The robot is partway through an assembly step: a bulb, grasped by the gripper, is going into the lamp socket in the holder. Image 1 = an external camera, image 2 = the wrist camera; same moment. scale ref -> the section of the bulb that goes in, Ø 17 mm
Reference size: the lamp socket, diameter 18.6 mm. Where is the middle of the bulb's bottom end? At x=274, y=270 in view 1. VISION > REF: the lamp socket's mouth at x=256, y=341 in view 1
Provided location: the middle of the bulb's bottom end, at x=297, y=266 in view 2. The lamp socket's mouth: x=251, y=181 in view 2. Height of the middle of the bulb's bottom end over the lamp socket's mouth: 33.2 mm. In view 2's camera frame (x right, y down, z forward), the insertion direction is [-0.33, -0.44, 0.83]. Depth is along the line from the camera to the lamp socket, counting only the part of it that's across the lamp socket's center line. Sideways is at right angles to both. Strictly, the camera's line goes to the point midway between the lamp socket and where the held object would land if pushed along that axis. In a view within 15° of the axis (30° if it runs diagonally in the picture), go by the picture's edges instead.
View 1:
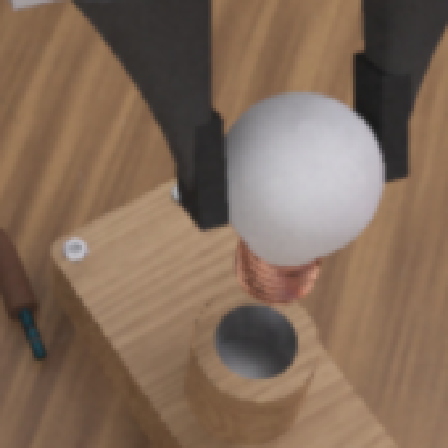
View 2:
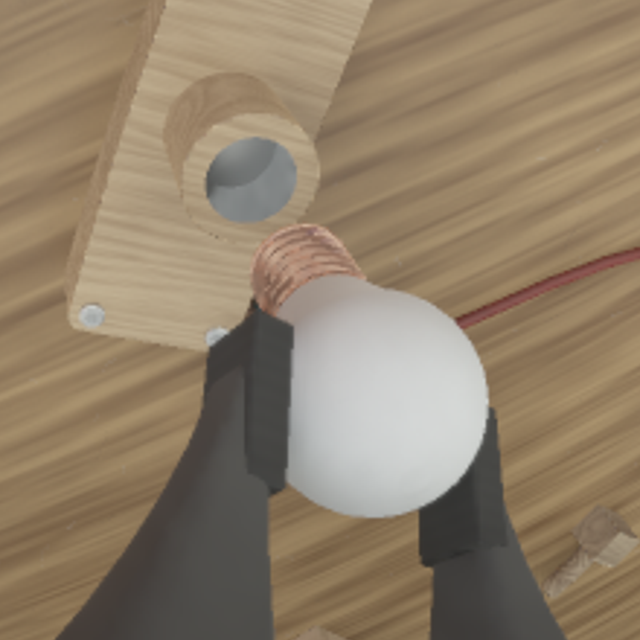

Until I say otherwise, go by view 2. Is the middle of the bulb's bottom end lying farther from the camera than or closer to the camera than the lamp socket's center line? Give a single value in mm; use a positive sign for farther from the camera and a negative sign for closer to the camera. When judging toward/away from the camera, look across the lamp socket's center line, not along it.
0.0

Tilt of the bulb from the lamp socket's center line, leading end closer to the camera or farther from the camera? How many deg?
0°
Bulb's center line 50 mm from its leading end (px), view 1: x=309, y=132
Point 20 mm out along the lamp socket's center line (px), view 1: x=266, y=300
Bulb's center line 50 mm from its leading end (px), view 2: x=412, y=474
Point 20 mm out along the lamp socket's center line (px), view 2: x=277, y=228
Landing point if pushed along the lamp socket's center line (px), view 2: x=251, y=181
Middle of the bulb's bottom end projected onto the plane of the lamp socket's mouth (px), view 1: x=256, y=341

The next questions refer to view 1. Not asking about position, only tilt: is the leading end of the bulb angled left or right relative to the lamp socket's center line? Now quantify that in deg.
0°
